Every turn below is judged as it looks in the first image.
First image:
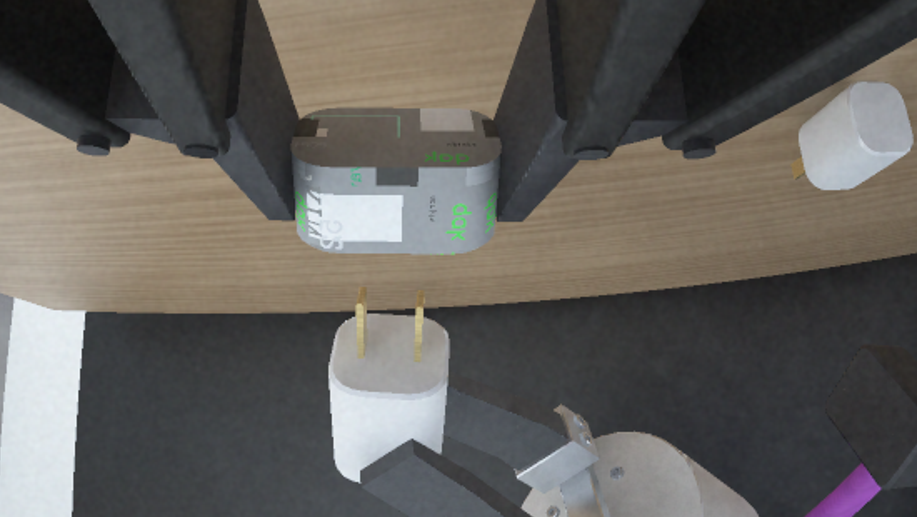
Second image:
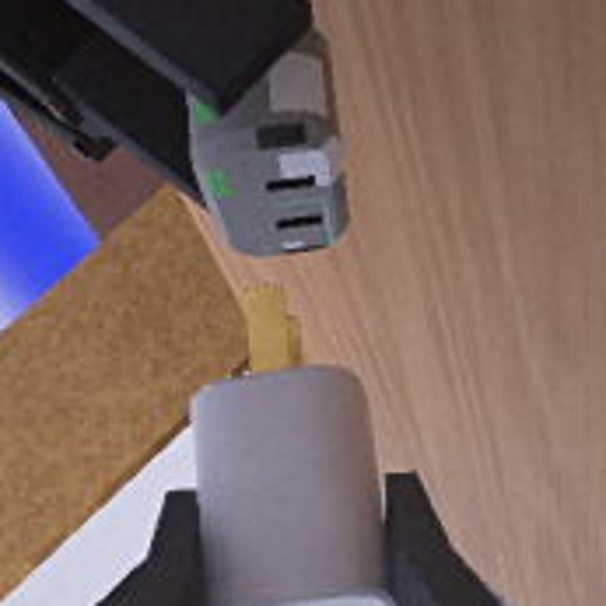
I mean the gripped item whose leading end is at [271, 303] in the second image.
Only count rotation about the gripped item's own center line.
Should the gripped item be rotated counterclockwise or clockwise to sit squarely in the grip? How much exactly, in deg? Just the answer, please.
Counterclockwise, 10 deg
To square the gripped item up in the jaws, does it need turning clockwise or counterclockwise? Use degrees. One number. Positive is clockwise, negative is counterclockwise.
-10
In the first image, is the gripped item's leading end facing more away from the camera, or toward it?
Toward
